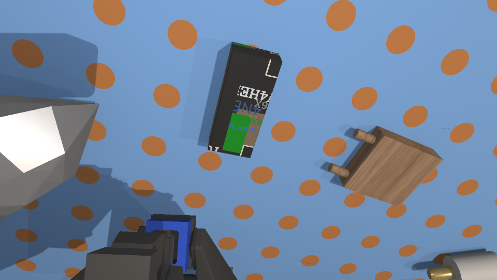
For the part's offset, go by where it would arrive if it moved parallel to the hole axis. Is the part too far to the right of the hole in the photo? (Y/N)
Y
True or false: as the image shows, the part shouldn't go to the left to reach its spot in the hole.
False
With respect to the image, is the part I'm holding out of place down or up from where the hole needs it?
up
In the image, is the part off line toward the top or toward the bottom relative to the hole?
Toward the top
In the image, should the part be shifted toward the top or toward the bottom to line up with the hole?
Toward the bottom
